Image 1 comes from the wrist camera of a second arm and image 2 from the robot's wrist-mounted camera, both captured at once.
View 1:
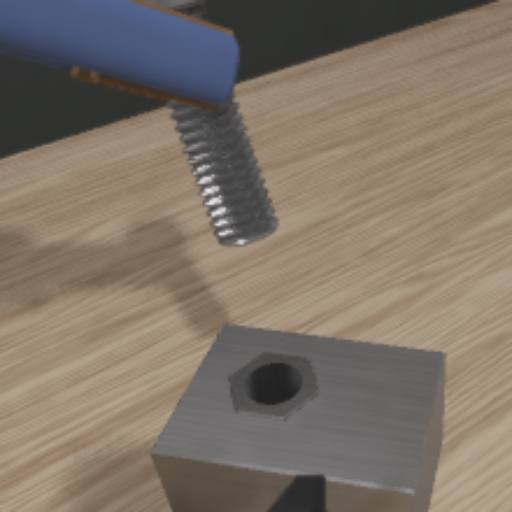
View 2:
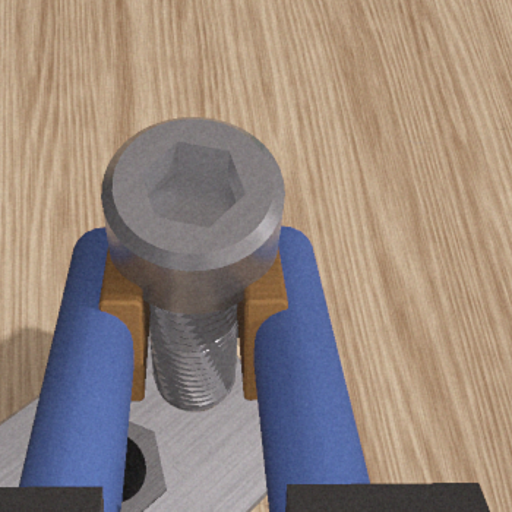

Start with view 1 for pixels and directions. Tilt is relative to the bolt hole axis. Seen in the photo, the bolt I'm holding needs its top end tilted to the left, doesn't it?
No

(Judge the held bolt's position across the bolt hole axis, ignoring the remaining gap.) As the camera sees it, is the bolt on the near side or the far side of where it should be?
the near side

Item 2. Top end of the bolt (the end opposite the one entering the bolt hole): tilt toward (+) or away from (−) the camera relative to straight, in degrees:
-16°

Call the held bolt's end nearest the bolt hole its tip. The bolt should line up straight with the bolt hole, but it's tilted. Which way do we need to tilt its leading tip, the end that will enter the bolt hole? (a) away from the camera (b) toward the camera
a

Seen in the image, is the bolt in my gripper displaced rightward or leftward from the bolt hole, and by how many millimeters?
Rightward, 1 mm
